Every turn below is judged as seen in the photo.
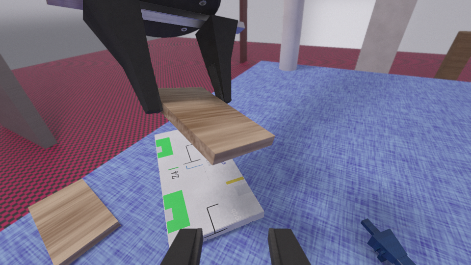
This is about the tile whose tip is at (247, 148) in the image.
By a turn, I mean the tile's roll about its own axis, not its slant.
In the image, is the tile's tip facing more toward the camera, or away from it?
toward
